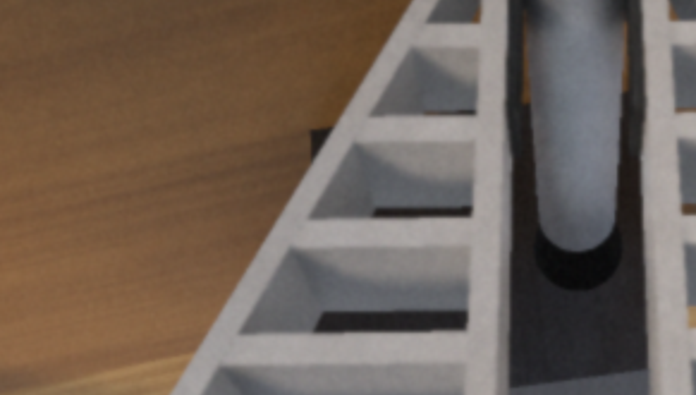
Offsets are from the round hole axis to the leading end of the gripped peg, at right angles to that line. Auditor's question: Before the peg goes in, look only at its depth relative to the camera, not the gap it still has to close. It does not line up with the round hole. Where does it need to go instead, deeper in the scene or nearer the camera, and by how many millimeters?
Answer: Nearer the camera, 2.9 mm
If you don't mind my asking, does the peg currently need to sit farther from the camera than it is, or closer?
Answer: closer
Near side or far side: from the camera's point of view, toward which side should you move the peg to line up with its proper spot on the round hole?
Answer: Near side
